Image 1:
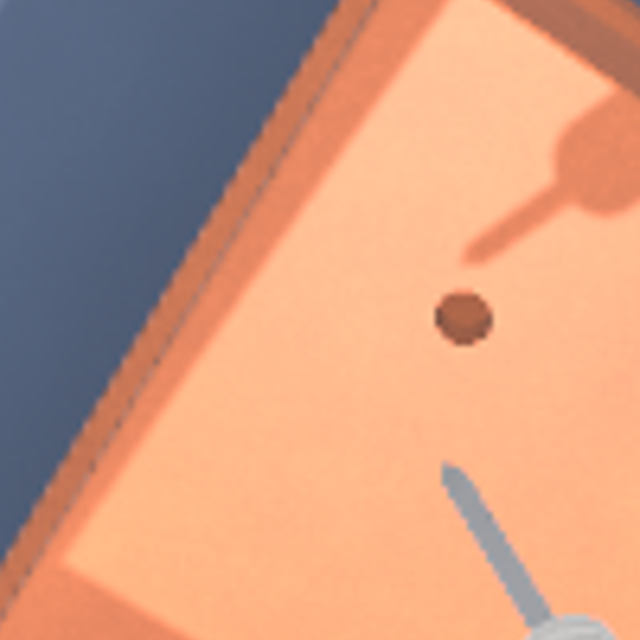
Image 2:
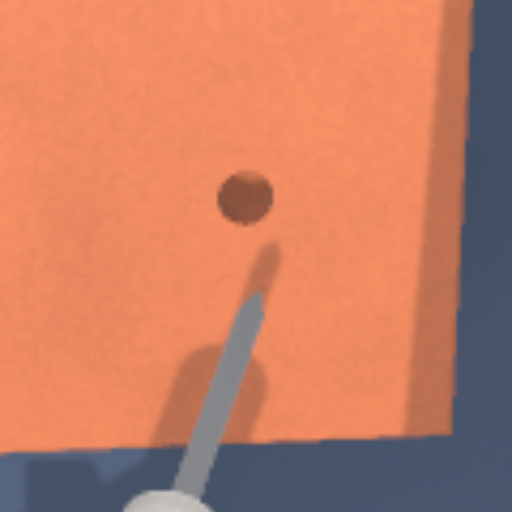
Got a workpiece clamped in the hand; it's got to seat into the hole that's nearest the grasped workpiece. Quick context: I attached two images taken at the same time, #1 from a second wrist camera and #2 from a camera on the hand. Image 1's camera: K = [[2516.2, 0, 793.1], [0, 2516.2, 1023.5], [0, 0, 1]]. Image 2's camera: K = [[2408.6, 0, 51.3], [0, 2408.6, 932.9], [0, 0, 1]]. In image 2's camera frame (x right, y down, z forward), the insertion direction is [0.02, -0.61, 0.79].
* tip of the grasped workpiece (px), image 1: [445, 463]
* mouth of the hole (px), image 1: [463, 318]
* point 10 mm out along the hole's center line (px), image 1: [461, 367]
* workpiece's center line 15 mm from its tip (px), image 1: [496, 548]
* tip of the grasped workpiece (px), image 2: [259, 292]
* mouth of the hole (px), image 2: [245, 198]
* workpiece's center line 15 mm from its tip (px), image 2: [221, 395]
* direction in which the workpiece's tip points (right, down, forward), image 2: [0.26, -0.73, 0.64]
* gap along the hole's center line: 25.5 mm
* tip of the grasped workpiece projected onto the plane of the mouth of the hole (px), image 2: [246, 181]
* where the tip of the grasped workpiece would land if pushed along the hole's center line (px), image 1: [453, 331]

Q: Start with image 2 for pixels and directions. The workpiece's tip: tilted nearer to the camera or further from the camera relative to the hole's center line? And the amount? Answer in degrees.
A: 9° nearer

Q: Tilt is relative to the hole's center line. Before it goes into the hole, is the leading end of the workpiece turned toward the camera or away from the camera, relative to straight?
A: toward

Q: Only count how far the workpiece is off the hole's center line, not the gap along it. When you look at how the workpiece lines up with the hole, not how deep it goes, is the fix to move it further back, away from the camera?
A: Yes

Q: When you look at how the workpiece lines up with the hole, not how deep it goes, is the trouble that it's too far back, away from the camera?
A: No

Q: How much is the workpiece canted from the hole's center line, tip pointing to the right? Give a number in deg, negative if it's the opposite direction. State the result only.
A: 15

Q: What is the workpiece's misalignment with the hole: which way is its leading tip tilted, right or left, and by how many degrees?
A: Right, 15 degrees

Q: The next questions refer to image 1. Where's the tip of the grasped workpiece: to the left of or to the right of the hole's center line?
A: left

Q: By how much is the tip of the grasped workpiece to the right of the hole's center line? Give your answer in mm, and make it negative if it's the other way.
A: -0.9
